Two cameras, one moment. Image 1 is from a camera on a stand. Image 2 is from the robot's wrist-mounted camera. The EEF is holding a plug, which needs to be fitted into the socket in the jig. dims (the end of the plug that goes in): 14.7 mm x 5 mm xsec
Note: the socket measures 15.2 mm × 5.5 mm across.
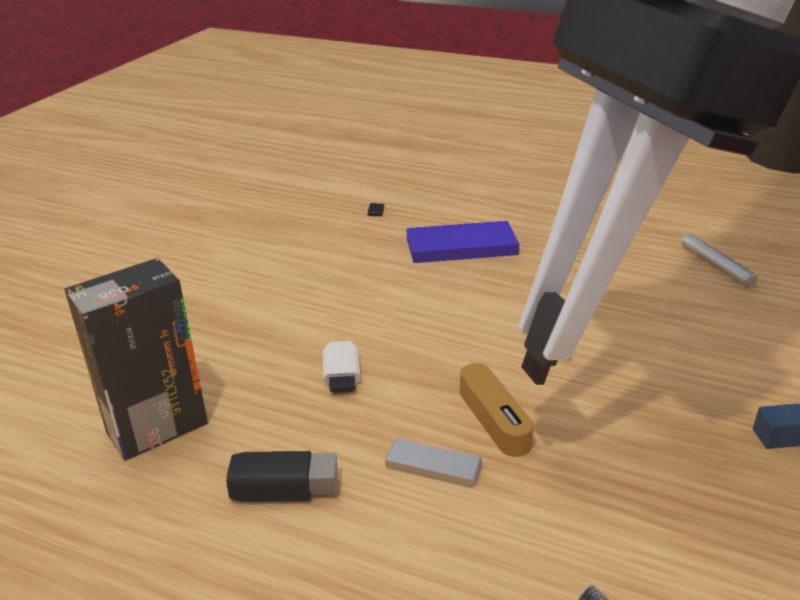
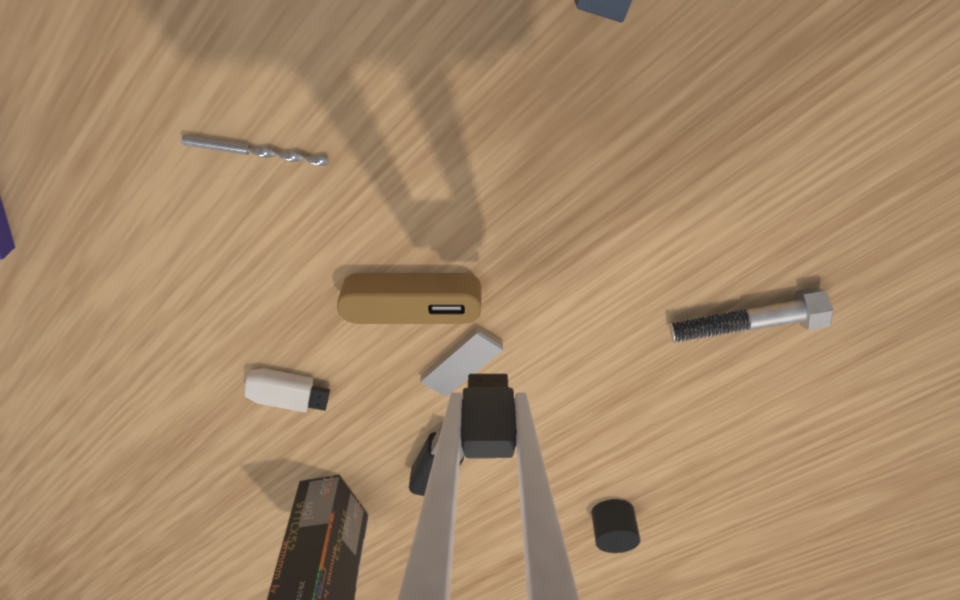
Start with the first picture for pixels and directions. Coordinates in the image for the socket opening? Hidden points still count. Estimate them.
x=510, y=414
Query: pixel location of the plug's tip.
x=532, y=375
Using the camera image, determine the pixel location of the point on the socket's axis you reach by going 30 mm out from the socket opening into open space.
x=514, y=367
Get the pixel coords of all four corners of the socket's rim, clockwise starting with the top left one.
x=498, y=407, x=508, y=404, x=523, y=423, x=513, y=426
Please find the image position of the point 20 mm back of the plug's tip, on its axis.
x=545, y=338
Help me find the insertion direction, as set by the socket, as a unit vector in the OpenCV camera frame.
[0.02, 0.84, 0.55]
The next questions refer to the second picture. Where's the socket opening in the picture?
x=446, y=309
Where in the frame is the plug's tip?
x=487, y=378
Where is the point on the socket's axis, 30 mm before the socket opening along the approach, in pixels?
x=442, y=361
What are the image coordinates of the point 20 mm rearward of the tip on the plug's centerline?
x=488, y=411
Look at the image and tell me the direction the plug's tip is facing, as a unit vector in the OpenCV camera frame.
[0.00, -0.43, 0.90]
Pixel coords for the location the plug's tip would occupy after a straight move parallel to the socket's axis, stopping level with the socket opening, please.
x=488, y=311
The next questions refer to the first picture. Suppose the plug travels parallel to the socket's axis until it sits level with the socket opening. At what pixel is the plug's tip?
x=526, y=437
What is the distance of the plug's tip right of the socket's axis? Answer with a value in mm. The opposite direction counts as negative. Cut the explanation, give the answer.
+8.5
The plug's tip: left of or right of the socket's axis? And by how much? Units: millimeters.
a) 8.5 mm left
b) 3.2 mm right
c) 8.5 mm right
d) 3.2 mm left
c
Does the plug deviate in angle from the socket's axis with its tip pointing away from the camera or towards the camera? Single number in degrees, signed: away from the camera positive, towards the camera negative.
-7
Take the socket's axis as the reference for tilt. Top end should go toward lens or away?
toward
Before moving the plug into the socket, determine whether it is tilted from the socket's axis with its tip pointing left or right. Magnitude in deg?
12° left
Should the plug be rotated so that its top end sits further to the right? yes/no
no
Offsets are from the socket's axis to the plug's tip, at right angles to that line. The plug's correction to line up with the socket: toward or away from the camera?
Away
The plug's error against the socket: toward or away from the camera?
Toward
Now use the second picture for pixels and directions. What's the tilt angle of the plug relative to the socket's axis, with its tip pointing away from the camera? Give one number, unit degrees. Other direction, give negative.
+14
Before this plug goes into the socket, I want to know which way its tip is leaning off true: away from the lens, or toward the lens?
Away from the lens
